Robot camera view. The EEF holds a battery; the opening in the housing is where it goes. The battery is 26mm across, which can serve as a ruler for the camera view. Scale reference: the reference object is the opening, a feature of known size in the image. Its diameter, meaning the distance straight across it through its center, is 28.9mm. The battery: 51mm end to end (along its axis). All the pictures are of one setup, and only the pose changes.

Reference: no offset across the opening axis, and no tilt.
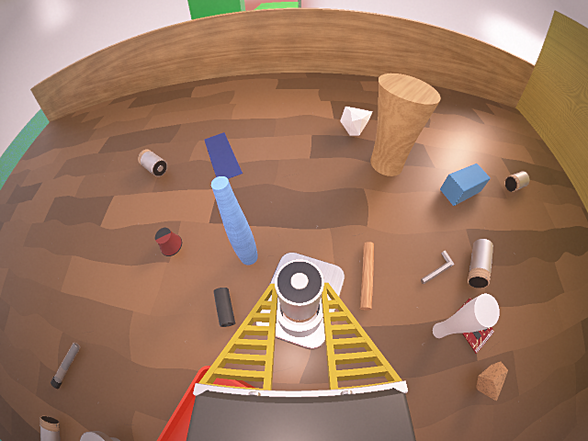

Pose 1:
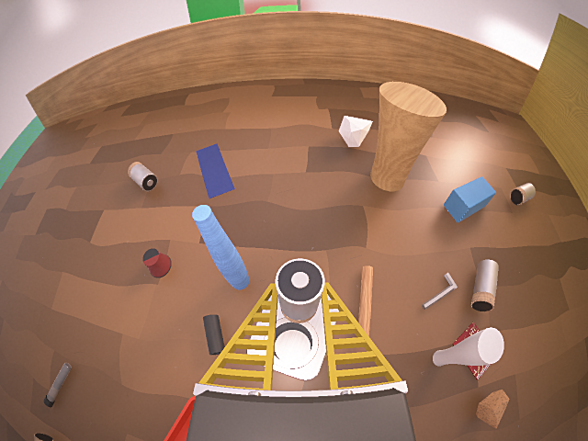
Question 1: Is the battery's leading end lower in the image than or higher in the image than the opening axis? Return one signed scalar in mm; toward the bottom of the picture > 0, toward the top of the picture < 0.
-26.2
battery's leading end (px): [299, 305]

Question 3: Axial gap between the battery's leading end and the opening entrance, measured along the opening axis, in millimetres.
Hard to tell from nearly end-on: probably 0 to 17 mm. A side view would settle it.

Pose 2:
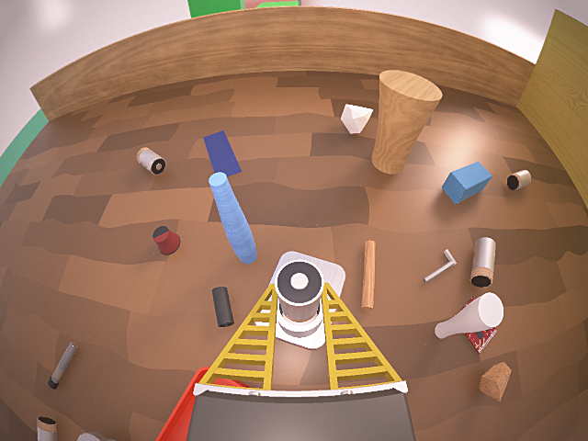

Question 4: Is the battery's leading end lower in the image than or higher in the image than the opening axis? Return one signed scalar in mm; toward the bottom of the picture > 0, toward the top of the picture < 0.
-1.0
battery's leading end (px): [299, 304]

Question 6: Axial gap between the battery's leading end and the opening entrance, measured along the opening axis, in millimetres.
Hard to tell from nearly end-on: probably 0 to 15 mm. A side view would settle it.

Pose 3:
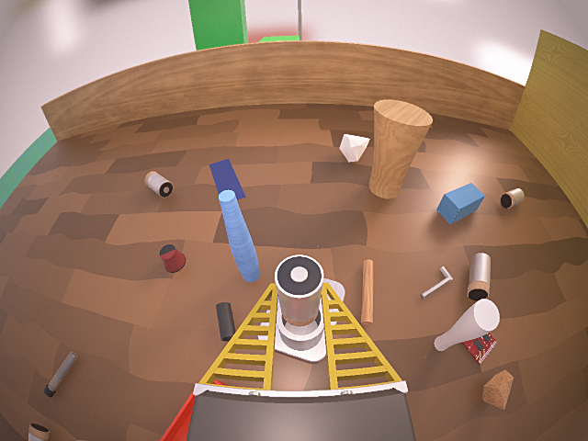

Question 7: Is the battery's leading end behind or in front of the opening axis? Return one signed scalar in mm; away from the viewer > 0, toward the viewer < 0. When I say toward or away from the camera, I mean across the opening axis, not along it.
1.6
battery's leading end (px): [299, 309]
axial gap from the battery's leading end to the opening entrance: 11.9 mm

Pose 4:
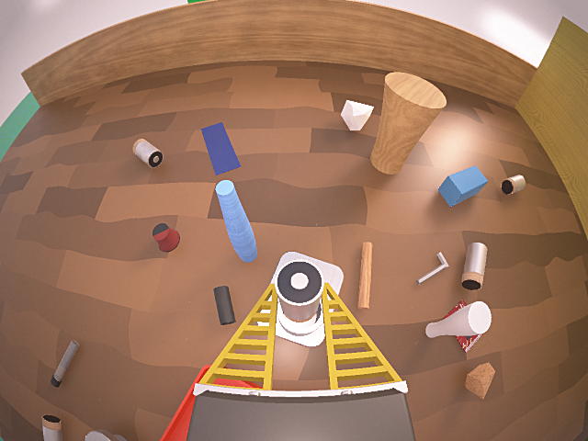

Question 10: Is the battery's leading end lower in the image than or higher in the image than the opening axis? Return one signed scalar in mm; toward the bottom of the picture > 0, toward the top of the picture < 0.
-1.6
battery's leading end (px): [299, 304]

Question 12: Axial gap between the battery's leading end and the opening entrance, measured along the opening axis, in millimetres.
Hard to tell from nearly end-on: probably 6 to 26 mm. A side view would settle it.
